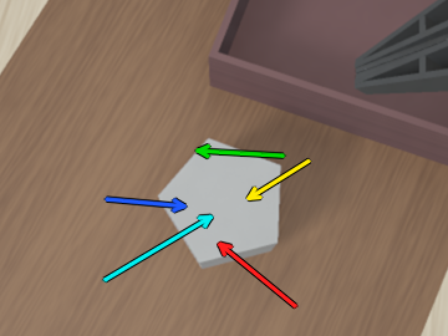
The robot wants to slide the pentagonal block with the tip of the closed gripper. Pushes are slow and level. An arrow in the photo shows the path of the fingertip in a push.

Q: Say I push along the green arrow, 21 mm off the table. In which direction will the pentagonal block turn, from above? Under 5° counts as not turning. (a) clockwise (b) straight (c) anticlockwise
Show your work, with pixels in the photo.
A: The push goes from (283, 155) to (198, 150).
In the photo, it goes mostly left.
The center of mass is at (224, 207).
The push's line passes above the center of mass.
Pushing left, above the center of mass, turns it counterclockwise.
Answer: c
